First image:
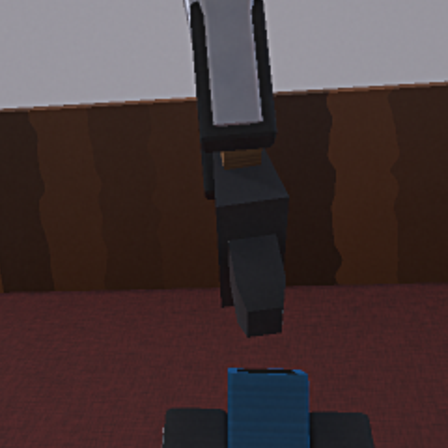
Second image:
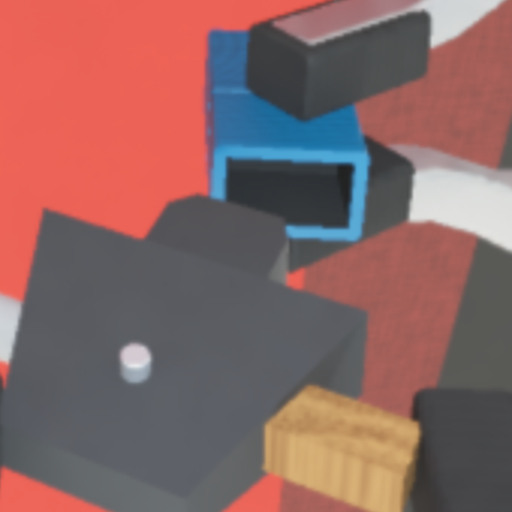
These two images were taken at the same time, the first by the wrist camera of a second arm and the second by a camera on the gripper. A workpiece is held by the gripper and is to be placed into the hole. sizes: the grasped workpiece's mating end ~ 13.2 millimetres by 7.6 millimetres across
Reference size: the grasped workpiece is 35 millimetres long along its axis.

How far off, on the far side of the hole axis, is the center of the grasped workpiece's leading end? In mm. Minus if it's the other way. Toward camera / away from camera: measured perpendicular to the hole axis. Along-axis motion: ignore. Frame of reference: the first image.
+6

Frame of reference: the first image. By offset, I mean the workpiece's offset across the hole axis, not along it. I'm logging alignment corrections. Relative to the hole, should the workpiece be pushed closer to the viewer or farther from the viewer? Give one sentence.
It should be pushed closer to the viewer.

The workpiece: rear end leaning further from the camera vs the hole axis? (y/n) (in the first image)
yes

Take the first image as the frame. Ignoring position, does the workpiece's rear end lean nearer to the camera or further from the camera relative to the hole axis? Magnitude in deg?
24° further

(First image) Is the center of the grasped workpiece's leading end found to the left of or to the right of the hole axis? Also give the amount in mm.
0 mm

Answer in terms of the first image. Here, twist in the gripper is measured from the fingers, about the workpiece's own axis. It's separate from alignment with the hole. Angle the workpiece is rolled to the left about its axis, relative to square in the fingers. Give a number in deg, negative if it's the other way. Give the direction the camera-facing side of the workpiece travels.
-2

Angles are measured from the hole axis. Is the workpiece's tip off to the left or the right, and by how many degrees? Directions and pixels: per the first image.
The right, 10°

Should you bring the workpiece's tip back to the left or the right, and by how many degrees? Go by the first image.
The left, 10°
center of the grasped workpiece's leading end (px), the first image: (265,322)
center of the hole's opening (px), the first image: (265,371)
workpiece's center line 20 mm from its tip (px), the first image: (243,213)
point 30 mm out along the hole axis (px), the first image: (264,169)
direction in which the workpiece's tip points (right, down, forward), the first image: [0.12, 0.79, -0.61]
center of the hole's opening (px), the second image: (288,193)
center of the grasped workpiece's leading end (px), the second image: (240,225)
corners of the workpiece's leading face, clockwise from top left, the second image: (198,192), (283,218), (282,258), (198,231)
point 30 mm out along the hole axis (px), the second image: (315,374)
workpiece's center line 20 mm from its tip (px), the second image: (161,357)
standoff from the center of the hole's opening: 7 mm
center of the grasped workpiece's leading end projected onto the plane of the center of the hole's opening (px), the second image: (236,189)
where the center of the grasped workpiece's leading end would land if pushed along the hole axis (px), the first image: (265,369)

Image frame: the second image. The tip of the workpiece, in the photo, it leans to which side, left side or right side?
right
